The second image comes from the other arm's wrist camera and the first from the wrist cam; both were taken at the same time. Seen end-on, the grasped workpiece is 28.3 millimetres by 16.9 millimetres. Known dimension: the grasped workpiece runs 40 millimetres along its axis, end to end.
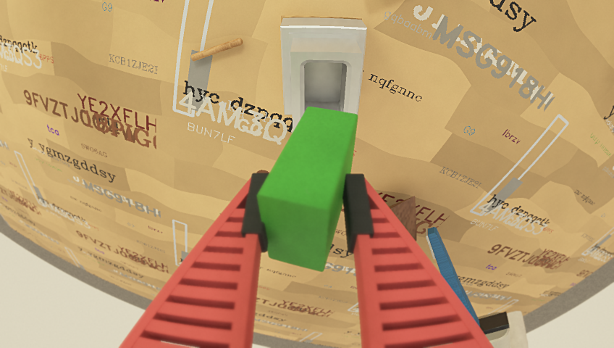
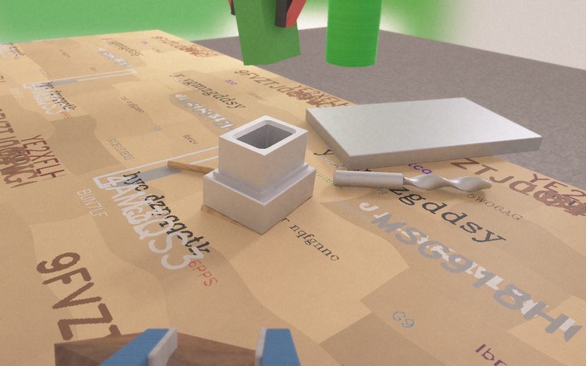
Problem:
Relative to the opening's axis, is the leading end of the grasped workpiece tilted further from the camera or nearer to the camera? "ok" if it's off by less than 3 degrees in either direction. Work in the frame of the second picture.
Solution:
nearer

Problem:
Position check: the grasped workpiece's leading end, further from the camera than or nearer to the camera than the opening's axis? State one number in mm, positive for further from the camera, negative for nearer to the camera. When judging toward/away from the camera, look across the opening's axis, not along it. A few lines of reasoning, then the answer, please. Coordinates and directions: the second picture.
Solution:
The second picture: leading end at [273, 60], opening at [265, 133]
The first picture: leading end at [330, 144], opening at [324, 94]
Let g be the gap along the axis, d the offset away from the second picture's camera, and s the offset to the right in the second picture
s ≈ 1.1 mm
In the second picture it looks 37.7 mm out along the axis: 0.91 g + 0.42 d = 37.7
In the first picture it looks 17.5 mm out along the axis: 0.47 g - 0.78 d - 0.41 s = 17.5
Solving: g = 40.7 mm, d = 1.5 mm
Answer: 1.5

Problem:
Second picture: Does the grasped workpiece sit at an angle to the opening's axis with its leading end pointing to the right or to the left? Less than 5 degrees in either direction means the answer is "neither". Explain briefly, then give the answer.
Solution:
Leading end at [273, 60]
20 mm back along its center line: [267, 18]
If it were straight, that would be at [276, 19]
The difference has a component of 9.2 px to the left
At about 2.03 px/mm, that's 9.2 / 2.03 = 4.5 mm
Its tail end leans asin(4.5 / 20) = 13° that way, so its leading end points to the right
Answer: right
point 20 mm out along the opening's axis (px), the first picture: [327, 117]
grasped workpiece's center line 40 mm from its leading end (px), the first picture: [294, 237]
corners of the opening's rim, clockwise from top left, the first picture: [304, 64], [347, 64], [343, 122], [304, 121]
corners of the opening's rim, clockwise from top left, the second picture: [234, 136], [267, 120], [294, 130], [262, 148]
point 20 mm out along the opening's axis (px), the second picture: [267, 99]
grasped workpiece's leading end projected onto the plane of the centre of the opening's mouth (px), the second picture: [267, 132]
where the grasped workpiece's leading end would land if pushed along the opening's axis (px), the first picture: [325, 91]
